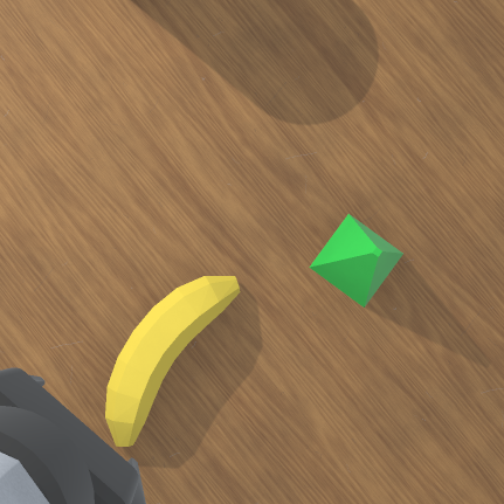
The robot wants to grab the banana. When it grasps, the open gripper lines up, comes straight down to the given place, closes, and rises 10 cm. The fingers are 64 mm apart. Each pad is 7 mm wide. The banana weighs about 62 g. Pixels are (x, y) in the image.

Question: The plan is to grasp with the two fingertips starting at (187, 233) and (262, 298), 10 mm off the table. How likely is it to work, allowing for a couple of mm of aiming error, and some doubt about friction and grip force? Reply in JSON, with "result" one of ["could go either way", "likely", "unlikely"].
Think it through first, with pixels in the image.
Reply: Way in: clear.
The fingers overlap it by 1 mm from their tips.
They only catch its edge, so the first finger pushes it aside.
Answer: {"result": "unlikely"}
